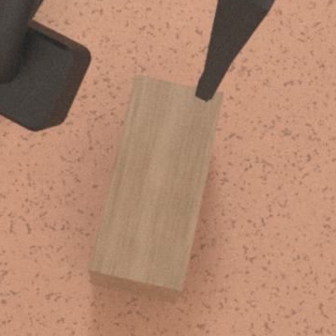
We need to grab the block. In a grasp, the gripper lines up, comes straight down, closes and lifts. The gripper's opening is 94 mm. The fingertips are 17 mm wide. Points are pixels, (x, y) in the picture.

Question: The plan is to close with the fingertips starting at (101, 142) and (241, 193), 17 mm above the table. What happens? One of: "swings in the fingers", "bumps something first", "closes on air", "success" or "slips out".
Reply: success
